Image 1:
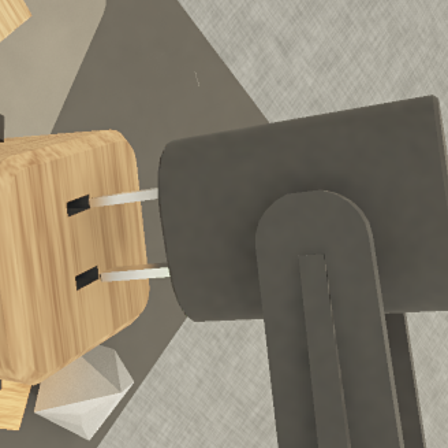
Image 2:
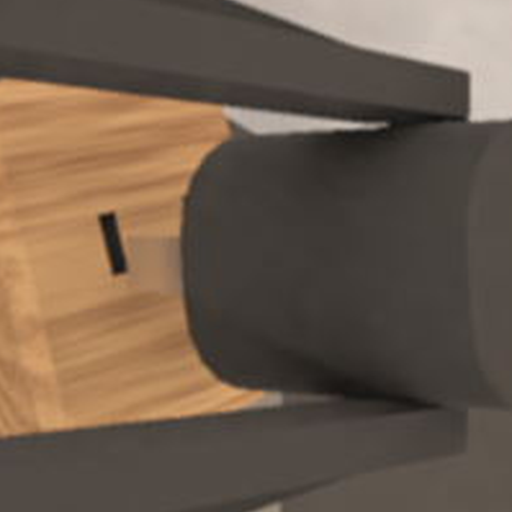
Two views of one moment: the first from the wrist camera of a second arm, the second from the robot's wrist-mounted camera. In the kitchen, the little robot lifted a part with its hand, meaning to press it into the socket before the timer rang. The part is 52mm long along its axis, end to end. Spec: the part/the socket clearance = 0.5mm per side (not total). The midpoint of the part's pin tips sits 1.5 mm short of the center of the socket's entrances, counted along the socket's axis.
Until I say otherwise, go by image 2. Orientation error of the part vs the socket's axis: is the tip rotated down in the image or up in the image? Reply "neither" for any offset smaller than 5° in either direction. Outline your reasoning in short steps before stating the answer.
Tip at [169, 258]
30 mm back along its center line: [374, 259]
If it were straight, that would be at [350, 215]
The difference has a component of 49.3 px down in the image
At about 9.59 px/mm, that's 49.3 / 9.59 = 5.1 mm
Its back end leans asin(5.1 / 30) = 10° that way, so its tip points up in the image
Answer: Up
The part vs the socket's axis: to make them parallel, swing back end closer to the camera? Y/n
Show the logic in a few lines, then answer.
Tip at [169, 258]
30 mm back along its center line: [374, 259]
If it were straight, that would be at [350, 215]
The difference has a component of 17.1 px farther from the camera
At about 6.6 px/mm, that's 17.1 / 6.6 = 2.6 mm
Its back end leans asin(2.6 / 30) = 5° that way, so its tip points closer to the camera
Answer: Yes
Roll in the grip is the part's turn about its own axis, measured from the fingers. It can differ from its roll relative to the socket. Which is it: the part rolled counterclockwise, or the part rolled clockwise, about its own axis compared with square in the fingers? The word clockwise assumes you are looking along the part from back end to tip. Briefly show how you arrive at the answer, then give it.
Across its tip, its midline runs from [168, 231] to [171, 284]
Square in the fingers, that would run from [170, 231] to [169, 285]
So it's rolled about 6° counterclockwise
Answer: Counterclockwise
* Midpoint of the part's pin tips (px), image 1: [100, 238]
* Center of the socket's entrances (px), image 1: [83, 241]
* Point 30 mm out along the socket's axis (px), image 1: [258, 247]
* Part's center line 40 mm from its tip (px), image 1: [357, 209]
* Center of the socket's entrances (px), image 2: [156, 233]
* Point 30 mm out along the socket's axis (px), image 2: [333, 188]
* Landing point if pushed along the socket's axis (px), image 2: [161, 260]
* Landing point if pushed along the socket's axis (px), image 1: [92, 237]
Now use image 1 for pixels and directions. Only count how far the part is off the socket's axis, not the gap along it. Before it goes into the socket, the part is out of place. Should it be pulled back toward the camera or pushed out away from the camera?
Pulled back
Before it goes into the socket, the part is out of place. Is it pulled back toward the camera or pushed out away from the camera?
Pushed out
